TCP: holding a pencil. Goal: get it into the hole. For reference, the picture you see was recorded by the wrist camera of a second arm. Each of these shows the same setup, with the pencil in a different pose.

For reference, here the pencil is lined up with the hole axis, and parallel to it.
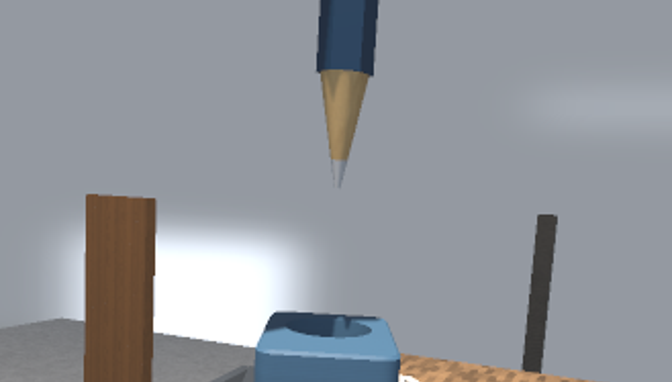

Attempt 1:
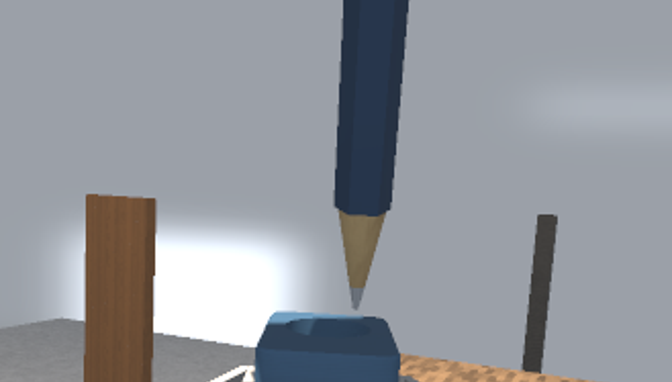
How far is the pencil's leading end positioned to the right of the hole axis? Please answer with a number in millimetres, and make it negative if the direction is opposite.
5.1

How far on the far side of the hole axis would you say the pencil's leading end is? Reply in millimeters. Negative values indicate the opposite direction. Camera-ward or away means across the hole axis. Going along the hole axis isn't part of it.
1.5

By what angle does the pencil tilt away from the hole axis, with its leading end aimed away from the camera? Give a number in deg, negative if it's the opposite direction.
16
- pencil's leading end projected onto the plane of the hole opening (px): (354, 327)

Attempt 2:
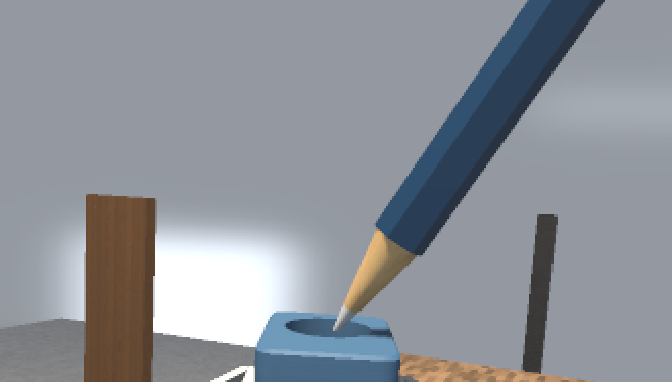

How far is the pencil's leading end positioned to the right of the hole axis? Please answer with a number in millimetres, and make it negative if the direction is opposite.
1.4

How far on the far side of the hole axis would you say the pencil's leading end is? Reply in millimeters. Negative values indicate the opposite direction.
-4.2

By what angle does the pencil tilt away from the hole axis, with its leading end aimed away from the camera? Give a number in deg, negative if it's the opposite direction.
7
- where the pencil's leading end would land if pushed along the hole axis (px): (335, 332)

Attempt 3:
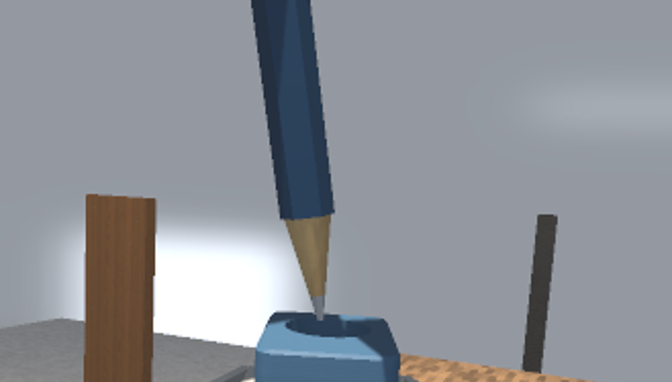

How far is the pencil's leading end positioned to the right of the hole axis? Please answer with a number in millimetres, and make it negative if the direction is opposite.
-1.6

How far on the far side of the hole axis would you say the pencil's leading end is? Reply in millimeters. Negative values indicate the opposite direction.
2.0

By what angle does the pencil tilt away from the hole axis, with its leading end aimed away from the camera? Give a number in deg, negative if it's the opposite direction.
3
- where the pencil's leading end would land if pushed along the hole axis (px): (320, 324)

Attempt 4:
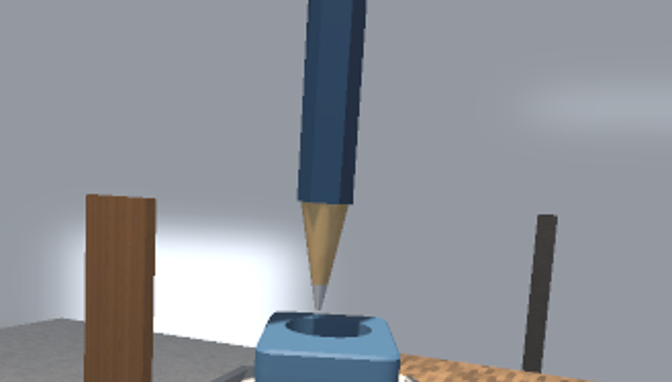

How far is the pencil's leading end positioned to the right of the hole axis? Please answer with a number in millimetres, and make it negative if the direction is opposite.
-2.2

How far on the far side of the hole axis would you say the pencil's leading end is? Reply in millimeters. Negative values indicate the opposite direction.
-0.5

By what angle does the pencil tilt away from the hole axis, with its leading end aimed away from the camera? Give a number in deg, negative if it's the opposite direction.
0
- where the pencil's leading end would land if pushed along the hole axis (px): (317, 327)

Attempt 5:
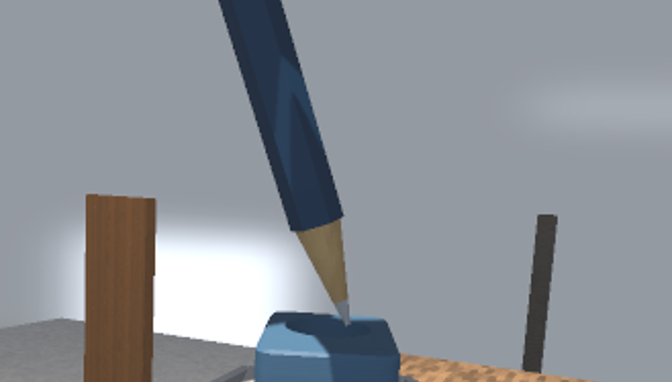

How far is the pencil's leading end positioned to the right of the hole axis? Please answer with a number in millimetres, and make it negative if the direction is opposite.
3.8

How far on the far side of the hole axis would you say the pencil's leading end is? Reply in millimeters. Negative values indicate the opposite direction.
1.1

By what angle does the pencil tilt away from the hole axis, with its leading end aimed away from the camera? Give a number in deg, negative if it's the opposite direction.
5
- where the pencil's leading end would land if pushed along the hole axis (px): (347, 327)

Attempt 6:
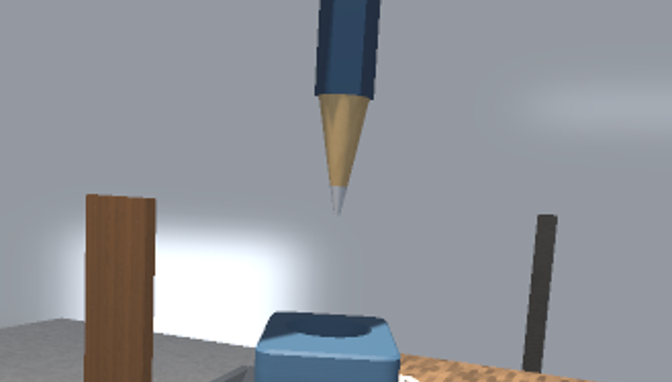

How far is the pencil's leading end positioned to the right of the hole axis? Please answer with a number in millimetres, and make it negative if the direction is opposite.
0.3

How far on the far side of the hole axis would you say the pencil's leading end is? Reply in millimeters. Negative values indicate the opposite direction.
-5.0

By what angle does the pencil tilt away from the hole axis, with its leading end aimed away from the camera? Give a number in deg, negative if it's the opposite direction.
0
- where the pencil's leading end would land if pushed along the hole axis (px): (329, 333)

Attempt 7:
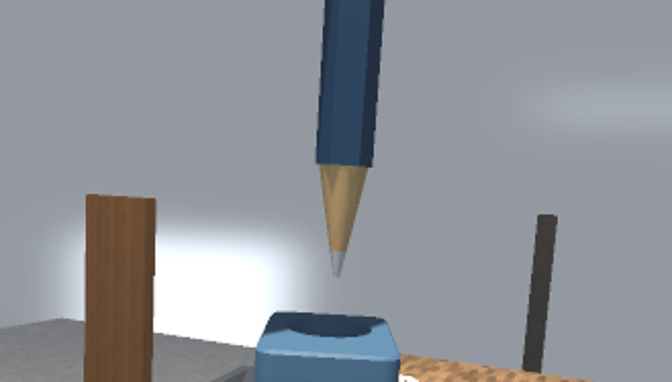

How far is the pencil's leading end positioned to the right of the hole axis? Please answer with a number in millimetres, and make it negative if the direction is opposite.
0.9

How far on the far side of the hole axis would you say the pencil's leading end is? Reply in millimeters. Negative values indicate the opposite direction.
-3.1

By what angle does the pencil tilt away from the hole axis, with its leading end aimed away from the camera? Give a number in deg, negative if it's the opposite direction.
0
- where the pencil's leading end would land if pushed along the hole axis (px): (333, 331)
